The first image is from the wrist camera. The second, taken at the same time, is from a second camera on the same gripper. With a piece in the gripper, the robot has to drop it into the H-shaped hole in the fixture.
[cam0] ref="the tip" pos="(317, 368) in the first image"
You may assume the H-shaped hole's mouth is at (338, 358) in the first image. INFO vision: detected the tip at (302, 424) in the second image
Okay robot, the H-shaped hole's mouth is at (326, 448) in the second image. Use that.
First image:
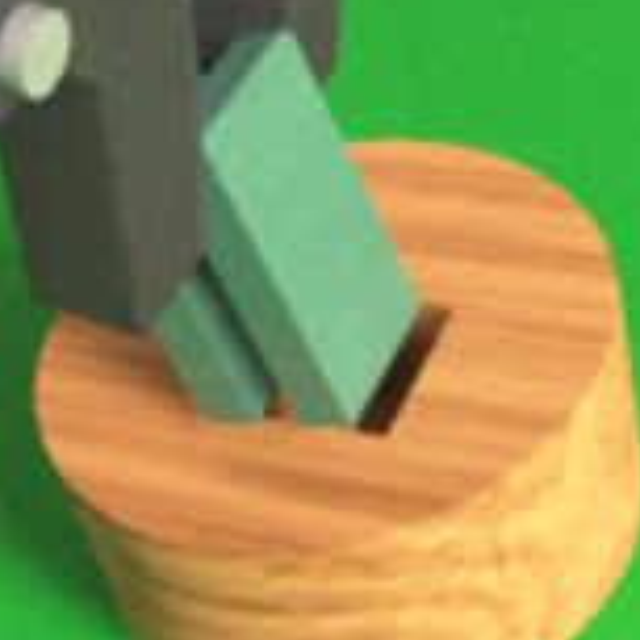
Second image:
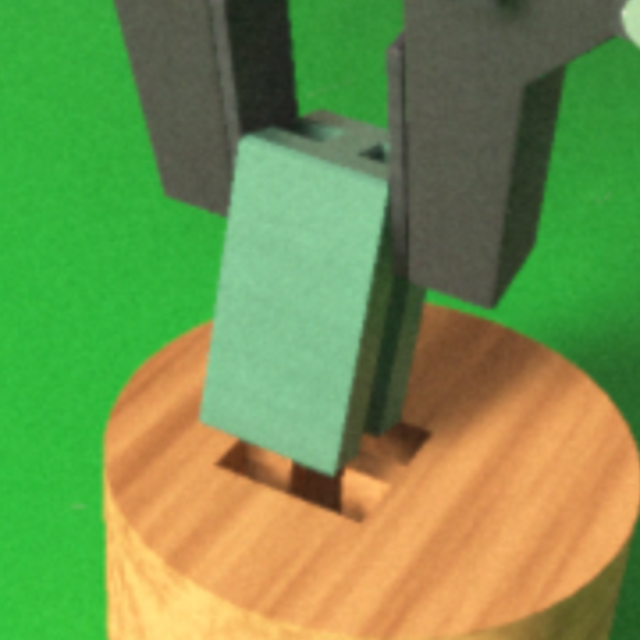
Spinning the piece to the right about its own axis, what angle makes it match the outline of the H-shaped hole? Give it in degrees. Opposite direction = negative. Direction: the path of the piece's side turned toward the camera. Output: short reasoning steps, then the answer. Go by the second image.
Across its tip, its midline runs from (242, 401) to (363, 448)
Matched to the H-shaped hole, that would run from (241, 401) to (363, 448)
So it's rolled about 1° to the left
So: 1
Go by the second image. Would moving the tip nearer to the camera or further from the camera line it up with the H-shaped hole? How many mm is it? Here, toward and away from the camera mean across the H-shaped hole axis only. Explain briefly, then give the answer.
The second image: tip at (302, 424), H-shaped hole at (326, 448)
The first image: tip at (317, 368), H-shaped hole at (338, 358)
Let g be the gap along the axis, d the offset away from the second image's camera, and s the offset to the right in the second image
s ≈ -2.4 mm
In the second image it looks 2.1 mm out along the axis: 0.78 g + 0.63 d + 0.01 s = 2.1
In the first image it looks -1.9 mm across the axis (right is positive): -0.99 d + 0.16 s = -1.9
Solving: g = 1.5 mm, d = 1.5 mm
So: 1.5 mm nearer
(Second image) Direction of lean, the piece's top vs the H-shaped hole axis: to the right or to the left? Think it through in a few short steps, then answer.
Tip at (302, 424)
20 mm back along its center line: (337, 225)
If it were straight, that would be at (314, 240)
The difference has a component of 21.4 px to the right
At about 11.59 px/mm, that's 21.4 / 11.59 = 1.8 mm
Its top leans asin(1.8 / 20) = 5° that way, so its tip points to the left
So: right
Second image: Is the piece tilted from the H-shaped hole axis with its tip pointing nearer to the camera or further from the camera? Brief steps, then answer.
Tip at (302, 424)
20 mm back along its center line: (337, 225)
If it were straight, that would be at (314, 240)
The difference has a component of 20.7 px further from the camera
At about 5.93 px/mm, that's 20.7 / 5.93 = 3.5 mm
Its top leans asin(3.5 / 20) = 10° that way, so its tip points nearer to the camera
So: nearer
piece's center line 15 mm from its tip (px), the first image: (241, 225)
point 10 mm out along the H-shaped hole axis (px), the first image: (311, 267)
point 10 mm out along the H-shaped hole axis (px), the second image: (333, 361)
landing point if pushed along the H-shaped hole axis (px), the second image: (301, 436)
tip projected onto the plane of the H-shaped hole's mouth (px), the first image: (321, 381)
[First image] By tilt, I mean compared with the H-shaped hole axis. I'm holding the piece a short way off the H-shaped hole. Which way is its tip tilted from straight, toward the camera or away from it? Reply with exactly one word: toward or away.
toward
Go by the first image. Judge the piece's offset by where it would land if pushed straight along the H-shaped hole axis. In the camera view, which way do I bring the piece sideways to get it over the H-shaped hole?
To the right
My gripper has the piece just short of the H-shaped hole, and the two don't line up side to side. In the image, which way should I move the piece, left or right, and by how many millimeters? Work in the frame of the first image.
Right, 1.9 mm
